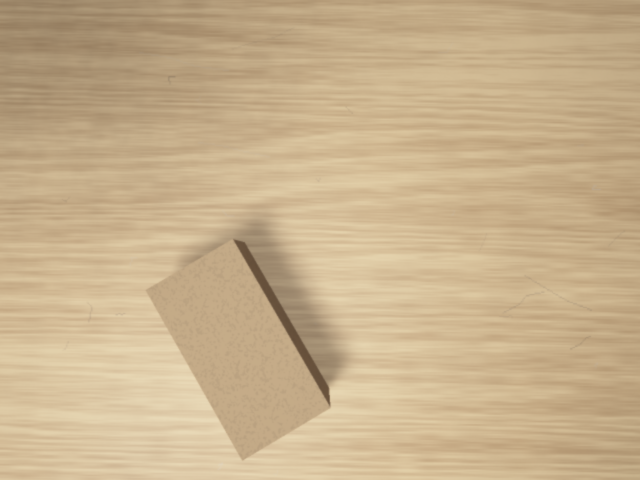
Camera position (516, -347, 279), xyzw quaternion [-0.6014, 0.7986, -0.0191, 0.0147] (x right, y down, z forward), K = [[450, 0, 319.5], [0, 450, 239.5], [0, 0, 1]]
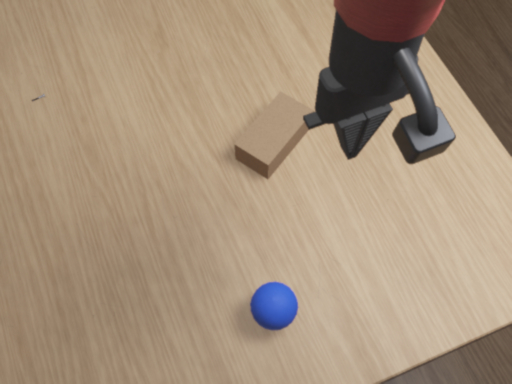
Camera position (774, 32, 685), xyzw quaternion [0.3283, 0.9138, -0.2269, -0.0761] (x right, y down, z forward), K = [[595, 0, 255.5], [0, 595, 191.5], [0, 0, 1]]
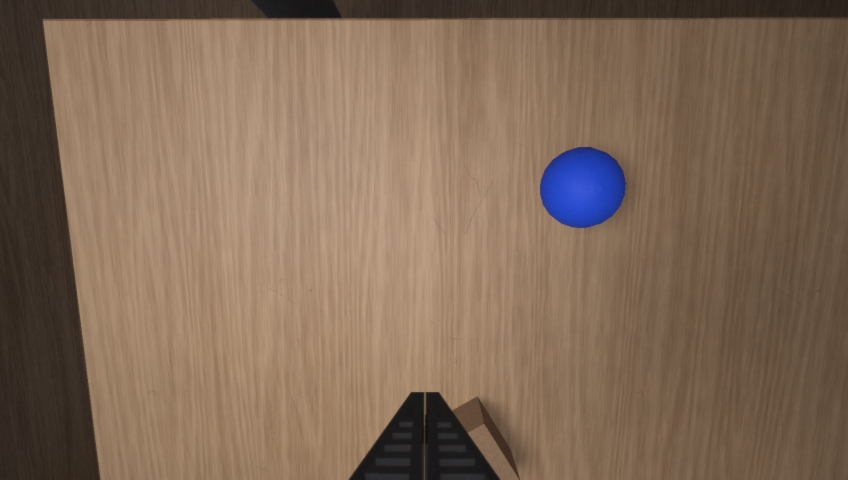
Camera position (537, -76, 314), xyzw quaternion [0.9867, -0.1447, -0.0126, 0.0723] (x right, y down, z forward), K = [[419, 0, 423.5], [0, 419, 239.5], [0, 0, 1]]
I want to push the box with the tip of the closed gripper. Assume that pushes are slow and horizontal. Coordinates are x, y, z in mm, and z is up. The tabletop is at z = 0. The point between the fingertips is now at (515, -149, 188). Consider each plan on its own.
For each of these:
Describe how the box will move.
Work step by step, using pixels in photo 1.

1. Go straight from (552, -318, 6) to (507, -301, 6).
Center of mass: (243, 342)
Path: (258, 219) to (251, 298)
Looking along the push, its line passes 1 mm left of the center of mass.
The fingertip meets that side 55° from head-on, so it slides along it, and the force ends up right of the center of mass.
That turns it counterclockwise.
Answer: It slides, and turns counterclockwise by about 5° (seen from above).

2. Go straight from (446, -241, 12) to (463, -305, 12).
Center of mass: (243, 342)
Path: (178, 428) to (276, 369)
Looking along the push, its line passes 24 mm right of the center of mass.
Pushing on the right turns it counterclockwise.
Answer: It slides, and turns counterclockwise by about 40° (seen from above).

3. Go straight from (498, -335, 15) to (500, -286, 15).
Center of mass: (243, 342)
Path: (308, 297) to (227, 317)
Looking along the push, its line passes 16 mm right of the center of mass.
Pushing on the right turns it counterclockwise.
Answer: It slides, and turns counterclockwise by about 35° (seen from above).

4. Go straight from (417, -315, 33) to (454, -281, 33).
Center of mass: (243, 342)
Path: (313, 456) to (233, 408)
Looking along the push, its line passes 29 mm left of the center of mass.
Pushing on the left turns it clockwise.
Answer: It slides, and turns clockwise by about 25° (seen from above).

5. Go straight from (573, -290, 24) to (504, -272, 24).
Center of mass: (243, 342)
Path: (195, 193) to (196, 320)
Looking along the push, its line passes 25 mm right of the center of mass.
Pushing on the right turns it counterclockwise.
Answer: It slides, and turns counterclockwise by about 15° (seen from above).
